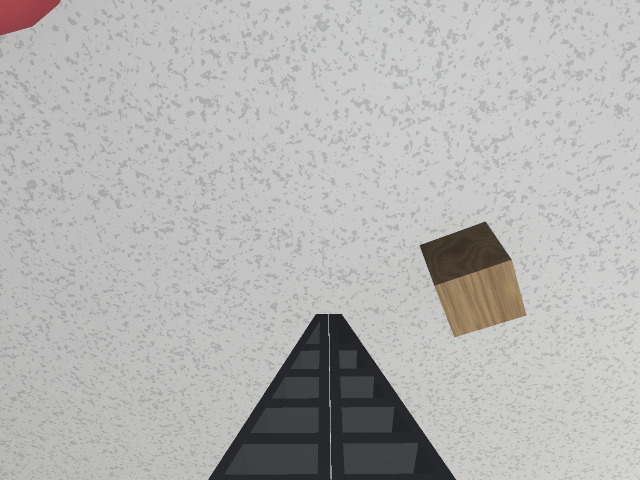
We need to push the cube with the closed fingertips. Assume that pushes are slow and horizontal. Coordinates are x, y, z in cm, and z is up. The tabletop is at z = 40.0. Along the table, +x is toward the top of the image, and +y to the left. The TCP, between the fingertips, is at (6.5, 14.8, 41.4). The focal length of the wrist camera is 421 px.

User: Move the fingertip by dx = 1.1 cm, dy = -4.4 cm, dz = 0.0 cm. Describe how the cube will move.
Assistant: It slides, and turns counterclockwise by about 25° (seen from above).
